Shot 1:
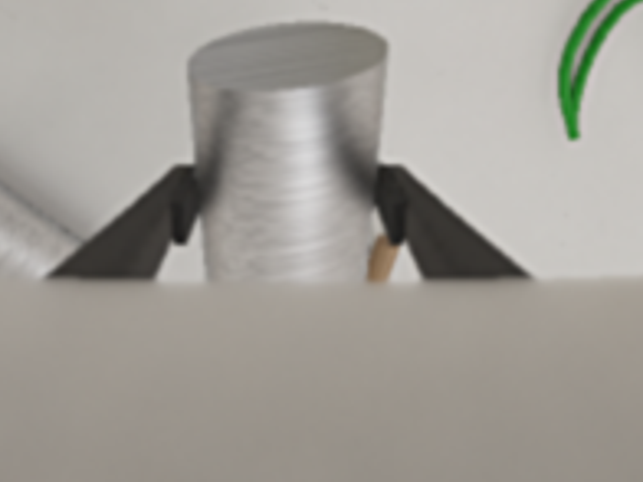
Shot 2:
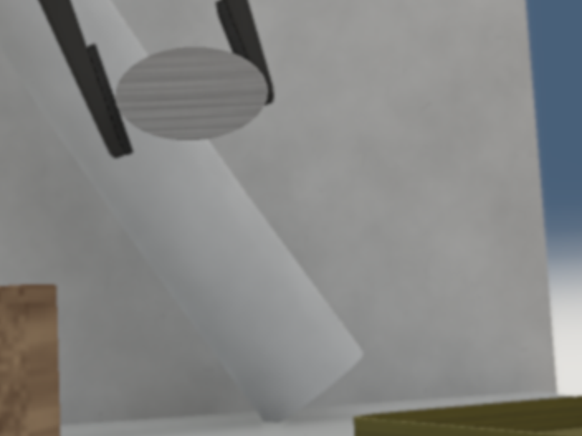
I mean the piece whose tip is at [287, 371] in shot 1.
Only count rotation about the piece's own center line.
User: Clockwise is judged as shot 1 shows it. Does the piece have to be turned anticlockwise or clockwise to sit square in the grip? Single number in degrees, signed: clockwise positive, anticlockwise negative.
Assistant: 17.2
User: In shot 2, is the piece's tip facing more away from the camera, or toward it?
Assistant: Toward
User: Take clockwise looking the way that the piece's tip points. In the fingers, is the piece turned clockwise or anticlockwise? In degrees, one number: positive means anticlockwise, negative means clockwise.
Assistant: 17.2
